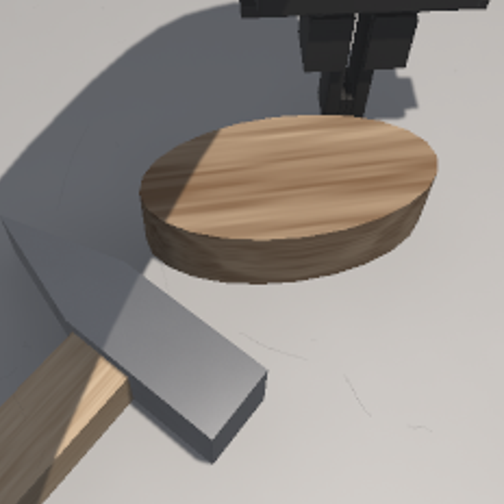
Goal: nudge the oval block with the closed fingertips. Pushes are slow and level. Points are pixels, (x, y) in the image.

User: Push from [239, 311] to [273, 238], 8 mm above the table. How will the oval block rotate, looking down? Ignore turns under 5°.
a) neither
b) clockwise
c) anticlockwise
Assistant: a
